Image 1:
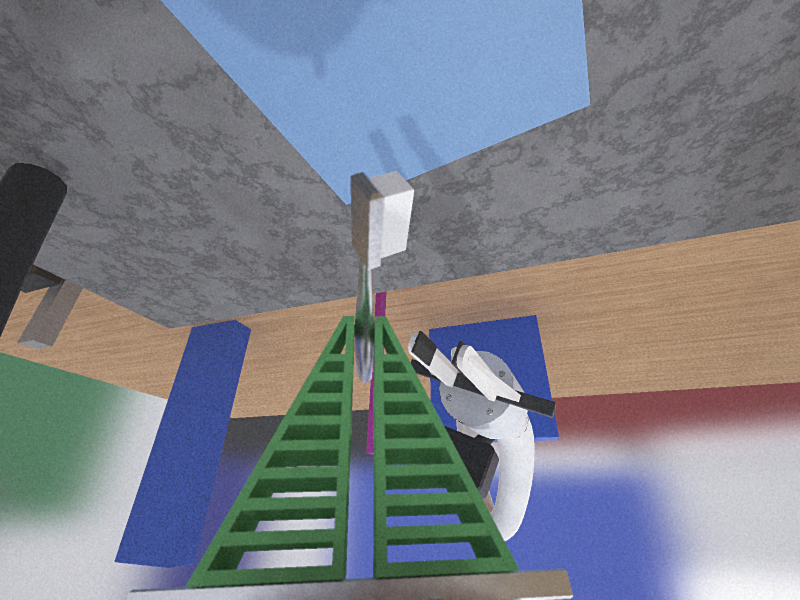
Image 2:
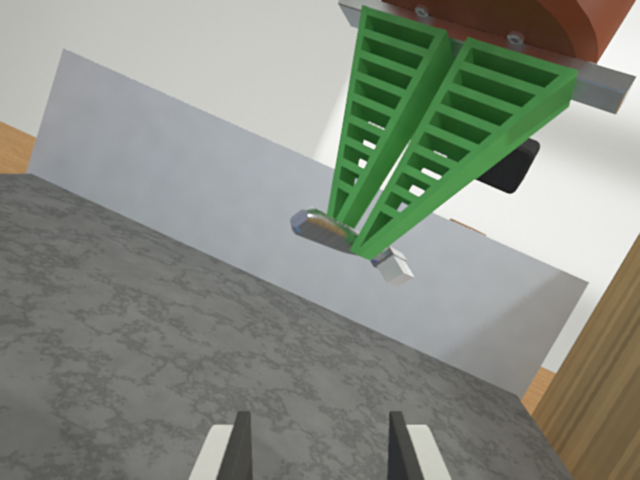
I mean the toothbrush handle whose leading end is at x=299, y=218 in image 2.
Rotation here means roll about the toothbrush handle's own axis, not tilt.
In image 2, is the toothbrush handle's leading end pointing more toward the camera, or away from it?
Toward

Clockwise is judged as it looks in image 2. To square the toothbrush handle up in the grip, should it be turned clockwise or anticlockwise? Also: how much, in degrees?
Anticlockwise, 27°
